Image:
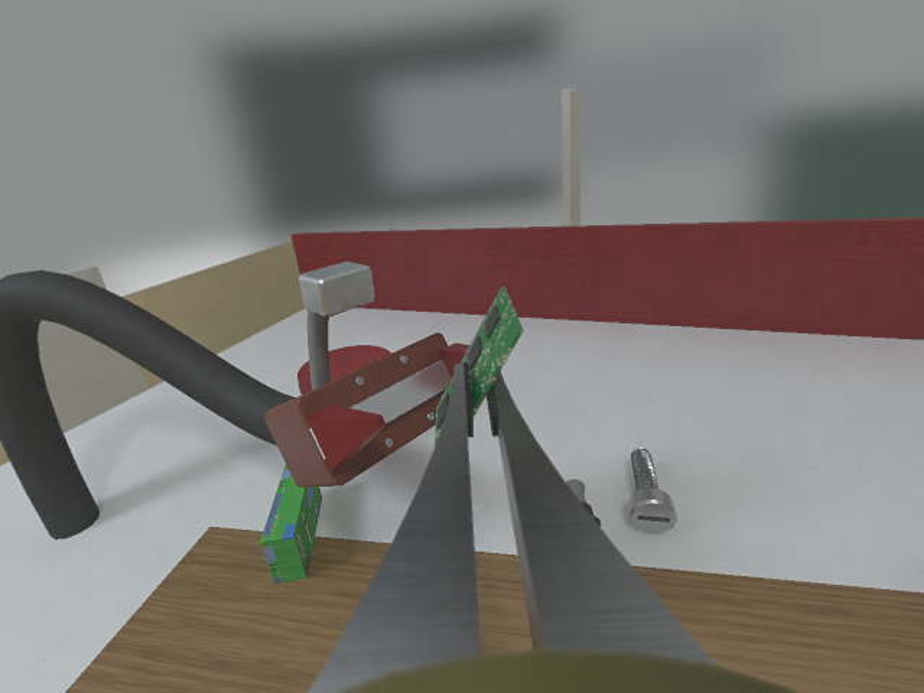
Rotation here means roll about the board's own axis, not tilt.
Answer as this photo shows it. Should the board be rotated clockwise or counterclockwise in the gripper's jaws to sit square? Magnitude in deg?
Counterclockwise, 29°

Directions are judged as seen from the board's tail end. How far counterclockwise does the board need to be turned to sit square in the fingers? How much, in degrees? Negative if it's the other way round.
29
